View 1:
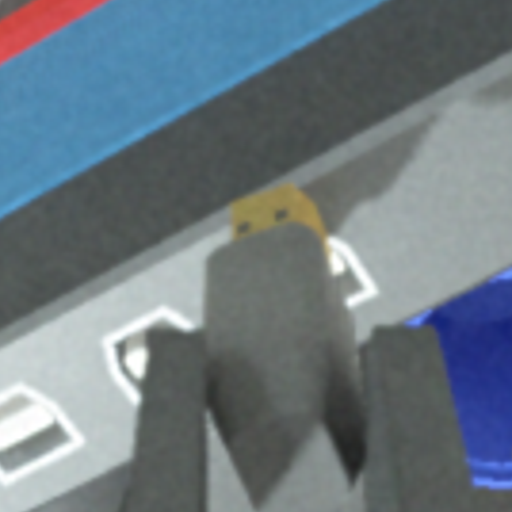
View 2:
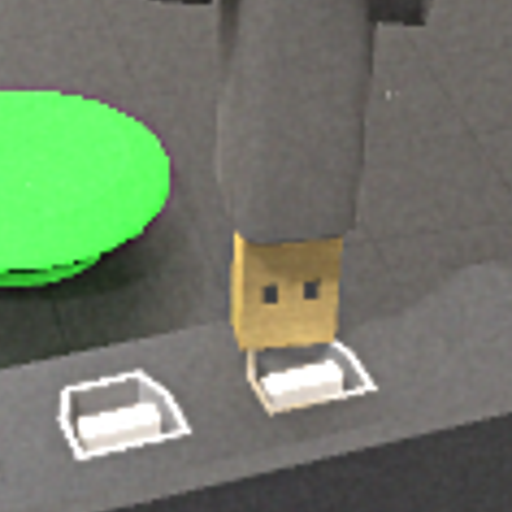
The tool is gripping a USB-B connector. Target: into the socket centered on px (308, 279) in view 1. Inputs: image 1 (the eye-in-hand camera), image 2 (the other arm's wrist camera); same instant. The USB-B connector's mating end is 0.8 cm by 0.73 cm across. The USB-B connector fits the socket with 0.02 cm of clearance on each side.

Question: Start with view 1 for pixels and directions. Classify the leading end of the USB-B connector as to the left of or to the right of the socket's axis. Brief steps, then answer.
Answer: Tip at (275, 225), socket at (308, 279)
Gap along the axis ≈ 0.2 mm
Pushed straight in, it lands at (275, 224)
Its miss has a component of 29.3 px left
Scale that way ≈ 11.06 px/mm
Offset = 29.3 / 11.06 = 2.6 mm
=> Left
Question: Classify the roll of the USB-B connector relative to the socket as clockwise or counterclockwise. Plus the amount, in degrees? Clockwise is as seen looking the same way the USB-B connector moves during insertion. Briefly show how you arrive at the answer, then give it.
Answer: Across its tip, its midline runs from (233, 239) to (317, 210)
Matched to the socket, that would run from (237, 246) to (314, 204)
So it's rolled about 11° clockwise
=> Clockwise, 11°
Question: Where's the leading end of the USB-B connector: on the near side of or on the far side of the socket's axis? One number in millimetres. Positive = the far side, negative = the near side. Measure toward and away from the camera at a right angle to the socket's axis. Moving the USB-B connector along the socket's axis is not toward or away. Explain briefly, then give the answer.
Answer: View 1: tip at (275, 225), socket at (308, 279)
View 2: tip at (279, 322), socket at (303, 370)
Let g be the gap along the axis, d the offset away from view 1's camera, and s the offset to the right in view 1
s ≈ -2.7 mm
In view 1 it looks -5.0 mm out along the axis: 0.51 g + 0.86 d + 0.01 s = -5.0
In view 2 it looks 3.9 mm out along the axis: 0.78 g - 0.62 d - 0.04 s = 3.9
Solving: g = 0.2 mm, d = -5.9 mm
=> -5.9
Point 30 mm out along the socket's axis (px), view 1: (323, 478)
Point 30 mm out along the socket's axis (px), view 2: (323, 32)
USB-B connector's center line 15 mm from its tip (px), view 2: (287, 167)
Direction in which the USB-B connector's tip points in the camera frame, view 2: [0.01, 0.69, 0.73]
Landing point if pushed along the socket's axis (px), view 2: (279, 324)
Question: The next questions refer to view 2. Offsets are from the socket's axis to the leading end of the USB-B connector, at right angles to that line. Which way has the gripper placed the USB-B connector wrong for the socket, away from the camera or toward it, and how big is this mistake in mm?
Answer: Away from the camera, 6.1 mm.
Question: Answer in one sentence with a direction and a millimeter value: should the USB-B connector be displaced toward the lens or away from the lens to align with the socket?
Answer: It should be displaced 6.1 mm toward the lens.
